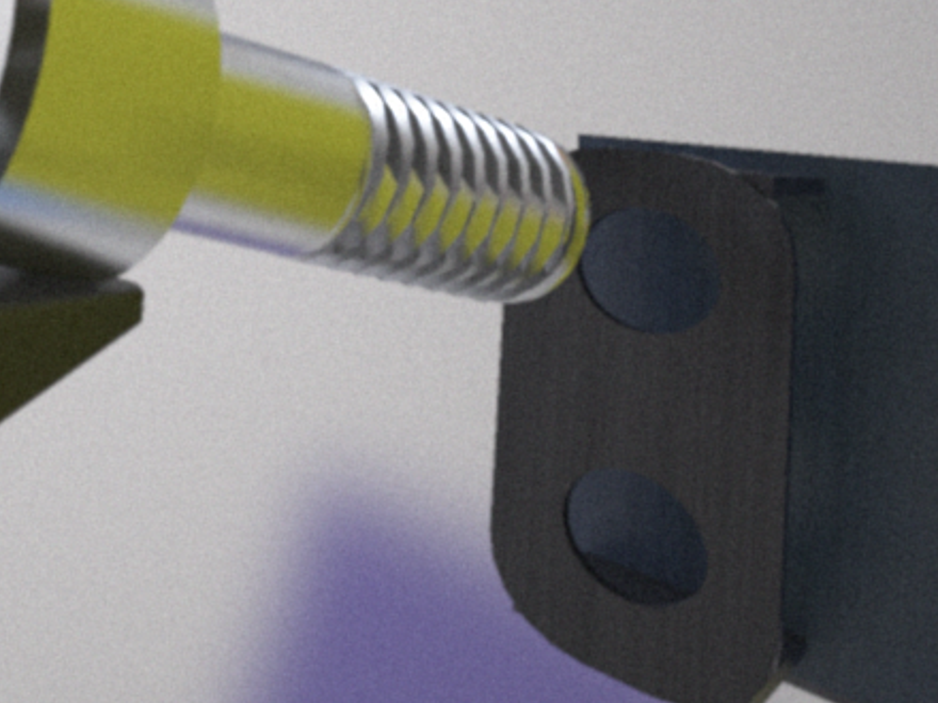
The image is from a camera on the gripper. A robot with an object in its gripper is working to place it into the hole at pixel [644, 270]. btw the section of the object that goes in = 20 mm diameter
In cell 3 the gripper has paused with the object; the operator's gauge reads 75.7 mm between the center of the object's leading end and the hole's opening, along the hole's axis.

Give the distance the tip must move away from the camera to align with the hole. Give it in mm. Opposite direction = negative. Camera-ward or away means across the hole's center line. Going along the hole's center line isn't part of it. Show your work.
Tip at [506, 214], hole at [644, 270]
Gap along the axis ≈ 75.7 mm
Pushed straight in, it lands at [718, 207]
Its miss has a component of 90.2 px closer to the camera
Scale that way ≈ 7.22 px/mm
Offset = 90.2 / 7.22 = 12.5 mm
Answer: 12.5

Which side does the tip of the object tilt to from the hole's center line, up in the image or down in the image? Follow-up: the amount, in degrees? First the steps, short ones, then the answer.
Tip at [506, 214]
50 mm back along its center line: [122, 110]
If it were straight, that would be at [220, 224]
The difference has a component of 135.9 px up in the image
At about 11.97 px/mm, that's 135.9 / 11.97 = 11.4 mm
Its tail end leans asin(11.4 / 50) = 13° that way, so its tip points down in the image
Answer: 13° down

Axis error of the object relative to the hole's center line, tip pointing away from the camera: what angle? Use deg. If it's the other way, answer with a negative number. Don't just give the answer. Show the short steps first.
Tip at [506, 214]
50 mm back along its center line: [122, 110]
If it were straight, that would be at [220, 224]
The difference has a component of 99.4 px farther from the camera
At about 9.3 px/mm, that's 99.4 / 9.3 = 10.7 mm
Its tail end leans asin(10.7 / 50) = 12° that way, so its tip points closer to the camera
Answer: -12

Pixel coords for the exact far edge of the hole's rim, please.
[577, 275]

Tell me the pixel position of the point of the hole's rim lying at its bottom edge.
[662, 334]

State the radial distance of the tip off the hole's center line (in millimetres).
15.2
